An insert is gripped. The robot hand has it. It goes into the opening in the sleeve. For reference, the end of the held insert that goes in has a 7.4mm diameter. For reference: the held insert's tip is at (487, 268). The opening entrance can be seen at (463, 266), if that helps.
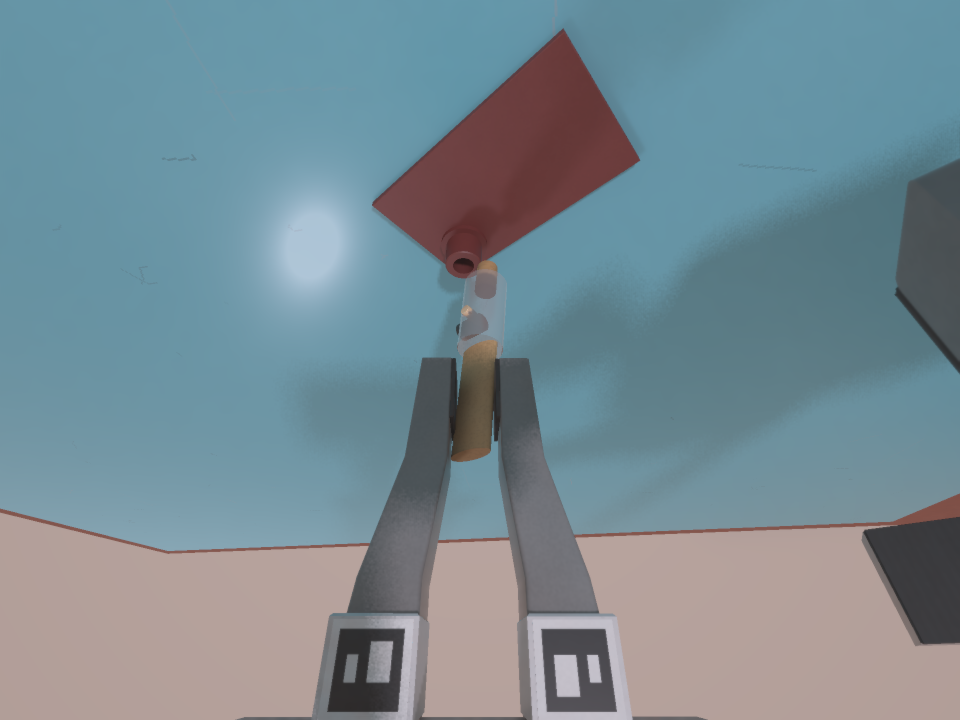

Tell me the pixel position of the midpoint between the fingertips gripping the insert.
(475, 373)

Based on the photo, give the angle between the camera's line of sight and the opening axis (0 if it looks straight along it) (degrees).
43°

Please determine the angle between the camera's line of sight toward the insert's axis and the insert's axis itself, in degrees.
41°

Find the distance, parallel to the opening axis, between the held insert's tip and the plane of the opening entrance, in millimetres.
1 mm

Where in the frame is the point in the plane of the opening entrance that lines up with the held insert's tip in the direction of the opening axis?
(487, 265)

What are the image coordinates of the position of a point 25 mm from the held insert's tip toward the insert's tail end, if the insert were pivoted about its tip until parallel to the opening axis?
(488, 321)

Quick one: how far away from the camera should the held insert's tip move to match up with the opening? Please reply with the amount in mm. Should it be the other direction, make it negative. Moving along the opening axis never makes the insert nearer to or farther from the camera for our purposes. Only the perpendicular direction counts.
0

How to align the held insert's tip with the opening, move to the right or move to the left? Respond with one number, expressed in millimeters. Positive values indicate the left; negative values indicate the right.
9

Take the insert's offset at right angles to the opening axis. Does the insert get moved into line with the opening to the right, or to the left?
left

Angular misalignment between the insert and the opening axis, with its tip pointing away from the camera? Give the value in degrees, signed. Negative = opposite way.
3
